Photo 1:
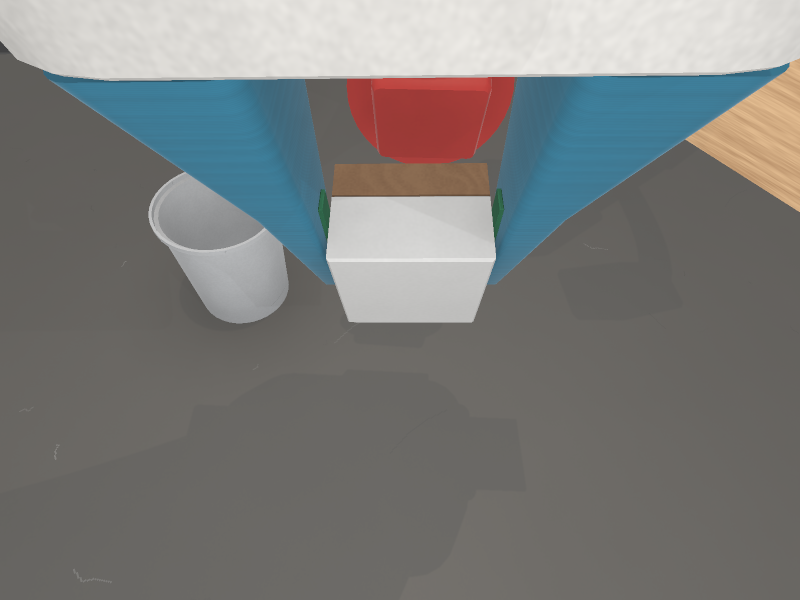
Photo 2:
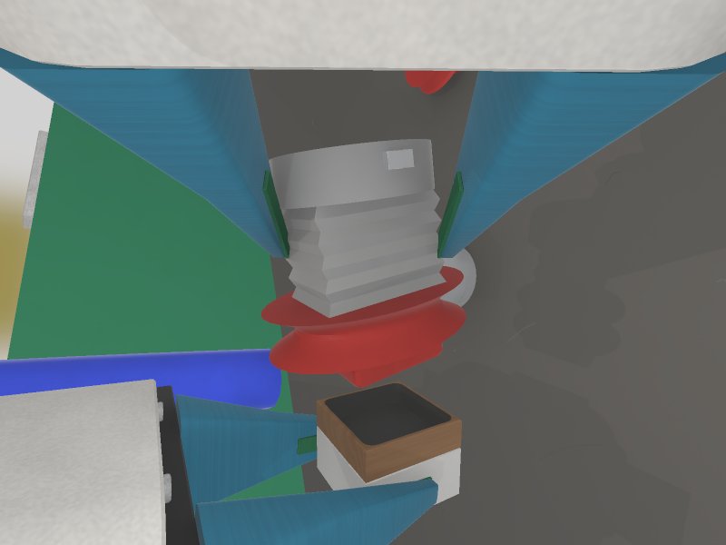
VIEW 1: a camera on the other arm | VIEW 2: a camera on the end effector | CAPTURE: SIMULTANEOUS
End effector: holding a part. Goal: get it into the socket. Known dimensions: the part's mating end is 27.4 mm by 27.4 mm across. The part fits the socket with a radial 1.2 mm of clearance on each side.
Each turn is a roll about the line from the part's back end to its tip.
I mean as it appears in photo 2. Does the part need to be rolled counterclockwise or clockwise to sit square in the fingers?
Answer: Clockwise
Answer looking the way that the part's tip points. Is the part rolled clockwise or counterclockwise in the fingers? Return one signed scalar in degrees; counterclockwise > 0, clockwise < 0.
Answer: 31
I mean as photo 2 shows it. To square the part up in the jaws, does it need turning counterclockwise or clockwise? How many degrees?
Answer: 31° clockwise
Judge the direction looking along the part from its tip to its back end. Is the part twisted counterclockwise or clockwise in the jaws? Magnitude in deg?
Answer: 31° clockwise
